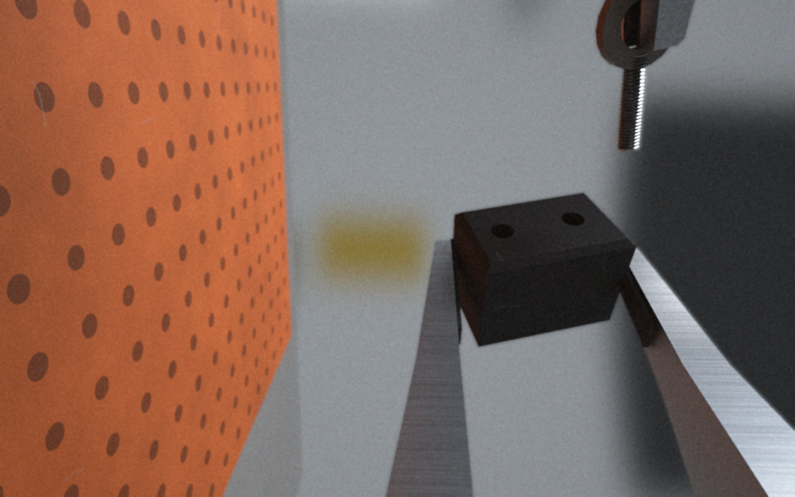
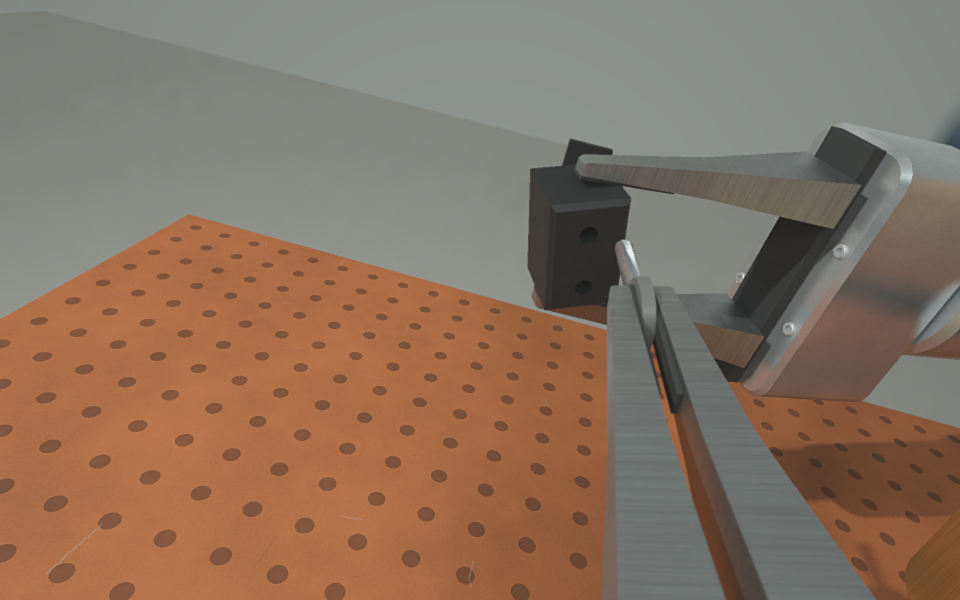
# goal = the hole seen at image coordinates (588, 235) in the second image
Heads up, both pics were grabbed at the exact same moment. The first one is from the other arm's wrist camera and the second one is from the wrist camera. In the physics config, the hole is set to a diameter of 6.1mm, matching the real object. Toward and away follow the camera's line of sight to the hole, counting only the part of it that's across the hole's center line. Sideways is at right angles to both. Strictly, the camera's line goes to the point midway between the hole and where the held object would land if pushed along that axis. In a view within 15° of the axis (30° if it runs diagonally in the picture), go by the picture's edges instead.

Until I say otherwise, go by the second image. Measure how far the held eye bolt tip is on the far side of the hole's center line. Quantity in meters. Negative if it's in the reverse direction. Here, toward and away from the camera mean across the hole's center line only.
-0.0056

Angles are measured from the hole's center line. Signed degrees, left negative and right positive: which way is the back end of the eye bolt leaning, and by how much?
-12°

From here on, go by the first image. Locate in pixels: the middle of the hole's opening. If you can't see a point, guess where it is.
[572, 218]

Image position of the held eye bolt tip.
[627, 147]

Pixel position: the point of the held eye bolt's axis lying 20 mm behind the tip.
[635, 60]

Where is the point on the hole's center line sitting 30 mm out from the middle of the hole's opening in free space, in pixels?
[598, 113]

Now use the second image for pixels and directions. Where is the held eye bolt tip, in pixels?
[623, 246]

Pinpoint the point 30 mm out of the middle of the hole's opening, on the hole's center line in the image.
[621, 290]

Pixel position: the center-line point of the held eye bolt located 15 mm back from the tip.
[632, 281]

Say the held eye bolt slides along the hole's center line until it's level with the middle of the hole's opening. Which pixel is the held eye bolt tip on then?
[599, 211]

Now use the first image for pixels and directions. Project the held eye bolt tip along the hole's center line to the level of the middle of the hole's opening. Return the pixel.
[606, 219]

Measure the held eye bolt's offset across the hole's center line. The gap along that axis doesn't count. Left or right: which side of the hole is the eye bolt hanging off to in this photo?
right

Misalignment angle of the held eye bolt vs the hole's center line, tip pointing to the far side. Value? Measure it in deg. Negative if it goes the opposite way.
-6
